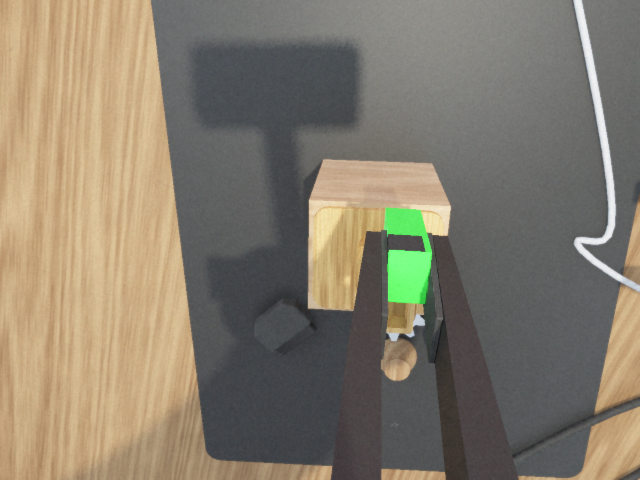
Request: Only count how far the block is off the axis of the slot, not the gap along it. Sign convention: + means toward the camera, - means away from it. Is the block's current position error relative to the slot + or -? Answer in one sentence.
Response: The error is +.

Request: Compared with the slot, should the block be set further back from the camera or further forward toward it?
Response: Further back

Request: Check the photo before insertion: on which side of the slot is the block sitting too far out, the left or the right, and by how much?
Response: The right, 7.6 mm

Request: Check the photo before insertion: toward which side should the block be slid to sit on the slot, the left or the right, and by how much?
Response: The left, 7.6 mm

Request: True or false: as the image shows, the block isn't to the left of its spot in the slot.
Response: True
